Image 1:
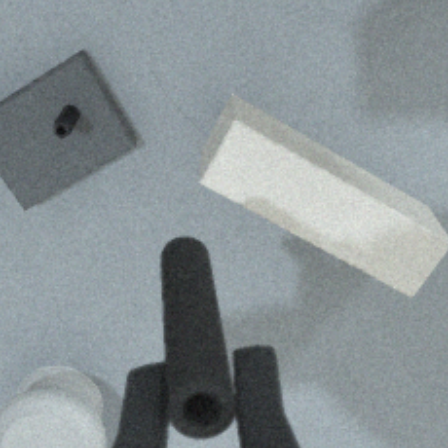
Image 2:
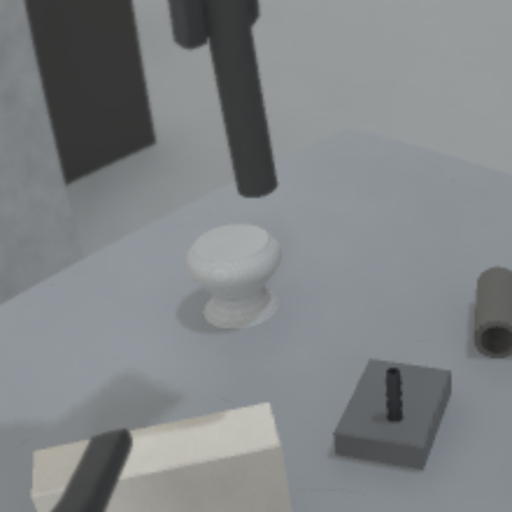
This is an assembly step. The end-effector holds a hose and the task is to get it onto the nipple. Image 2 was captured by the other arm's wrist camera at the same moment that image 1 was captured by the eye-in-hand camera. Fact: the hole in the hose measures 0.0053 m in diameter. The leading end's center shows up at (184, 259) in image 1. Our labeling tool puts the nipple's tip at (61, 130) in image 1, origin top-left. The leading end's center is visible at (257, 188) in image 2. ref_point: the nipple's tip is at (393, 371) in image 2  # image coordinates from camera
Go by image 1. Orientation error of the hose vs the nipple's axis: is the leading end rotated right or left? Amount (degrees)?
left, 3.4 degrees
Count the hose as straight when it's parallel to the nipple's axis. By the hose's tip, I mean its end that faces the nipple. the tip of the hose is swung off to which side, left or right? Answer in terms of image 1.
left
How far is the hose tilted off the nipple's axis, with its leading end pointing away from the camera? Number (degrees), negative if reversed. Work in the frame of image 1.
1.9
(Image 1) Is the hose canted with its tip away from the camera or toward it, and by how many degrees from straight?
Tip away from the camera, 1.9°
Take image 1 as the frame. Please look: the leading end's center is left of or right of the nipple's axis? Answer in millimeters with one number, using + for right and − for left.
32.4
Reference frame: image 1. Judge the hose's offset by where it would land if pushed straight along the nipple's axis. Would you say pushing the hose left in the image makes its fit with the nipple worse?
No
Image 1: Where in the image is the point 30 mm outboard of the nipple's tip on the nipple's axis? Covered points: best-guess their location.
(40, 165)
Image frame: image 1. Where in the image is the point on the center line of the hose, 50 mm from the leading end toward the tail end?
(200, 398)
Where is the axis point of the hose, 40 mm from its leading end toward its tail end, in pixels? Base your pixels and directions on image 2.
(227, 18)
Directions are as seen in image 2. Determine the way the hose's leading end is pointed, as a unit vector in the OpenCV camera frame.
[0.09, 0.72, 0.69]
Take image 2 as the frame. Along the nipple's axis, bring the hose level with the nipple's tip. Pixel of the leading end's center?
(289, 414)
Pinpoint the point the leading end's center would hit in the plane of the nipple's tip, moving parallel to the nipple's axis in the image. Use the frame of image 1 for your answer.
(191, 158)
